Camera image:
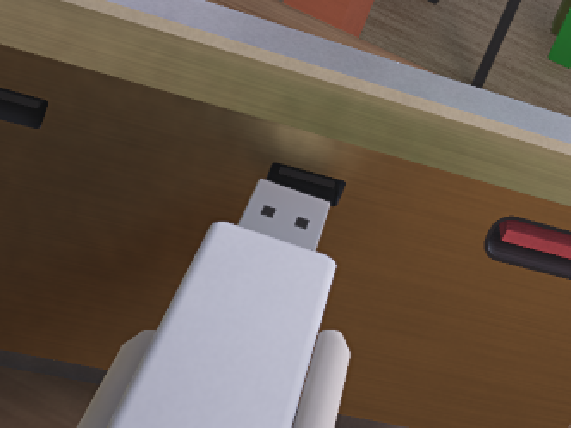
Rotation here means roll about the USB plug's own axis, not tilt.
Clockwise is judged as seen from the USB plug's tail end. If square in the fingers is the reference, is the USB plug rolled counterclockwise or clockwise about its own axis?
Clockwise

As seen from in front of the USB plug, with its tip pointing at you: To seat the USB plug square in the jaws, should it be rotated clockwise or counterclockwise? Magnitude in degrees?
25 degrees clockwise
